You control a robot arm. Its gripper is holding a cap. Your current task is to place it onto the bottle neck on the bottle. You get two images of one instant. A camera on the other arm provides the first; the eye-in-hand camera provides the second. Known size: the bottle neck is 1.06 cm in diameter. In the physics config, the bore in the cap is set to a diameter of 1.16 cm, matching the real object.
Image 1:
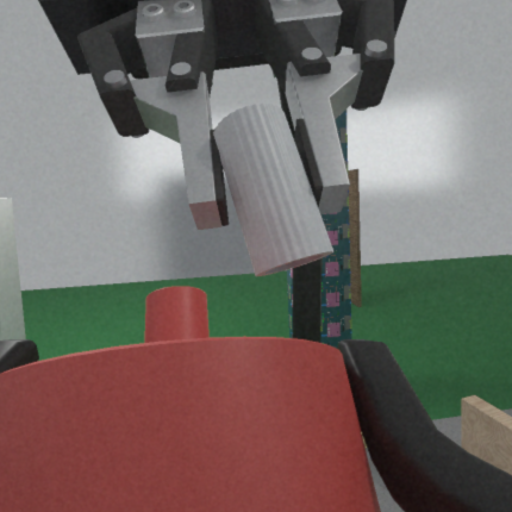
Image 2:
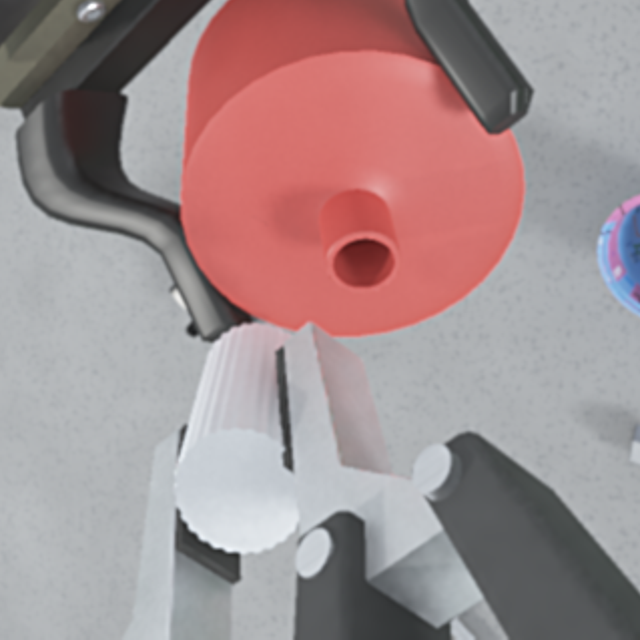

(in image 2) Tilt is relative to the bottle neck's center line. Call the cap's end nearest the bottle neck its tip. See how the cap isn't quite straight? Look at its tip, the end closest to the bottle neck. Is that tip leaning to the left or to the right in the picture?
Right

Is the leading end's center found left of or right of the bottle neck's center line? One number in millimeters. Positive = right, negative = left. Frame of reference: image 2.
-16.5

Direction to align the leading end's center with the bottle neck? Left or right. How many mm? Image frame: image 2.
Right, 16.5 mm

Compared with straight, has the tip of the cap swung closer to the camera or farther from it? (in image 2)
farther

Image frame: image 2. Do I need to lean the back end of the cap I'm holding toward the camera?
No.

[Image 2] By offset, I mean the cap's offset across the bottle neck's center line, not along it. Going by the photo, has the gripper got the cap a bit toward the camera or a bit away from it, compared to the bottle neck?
A bit away from the camera, 14.8 mm.
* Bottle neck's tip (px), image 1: [176, 296]
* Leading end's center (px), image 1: [294, 264]
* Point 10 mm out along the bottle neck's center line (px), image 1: [176, 247]
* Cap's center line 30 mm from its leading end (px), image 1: [249, 126]
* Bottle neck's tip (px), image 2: [363, 263]
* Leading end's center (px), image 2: [258, 373]
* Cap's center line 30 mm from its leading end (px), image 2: [239, 491]
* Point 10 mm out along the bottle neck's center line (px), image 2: [373, 311]
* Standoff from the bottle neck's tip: 3.6 mm
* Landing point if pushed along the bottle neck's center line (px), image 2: [257, 355]
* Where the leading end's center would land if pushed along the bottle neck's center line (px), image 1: [298, 282]

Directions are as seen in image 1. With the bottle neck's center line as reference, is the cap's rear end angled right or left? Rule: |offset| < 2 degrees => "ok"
Left

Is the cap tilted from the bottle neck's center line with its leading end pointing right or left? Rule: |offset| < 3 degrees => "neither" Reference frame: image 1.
Right
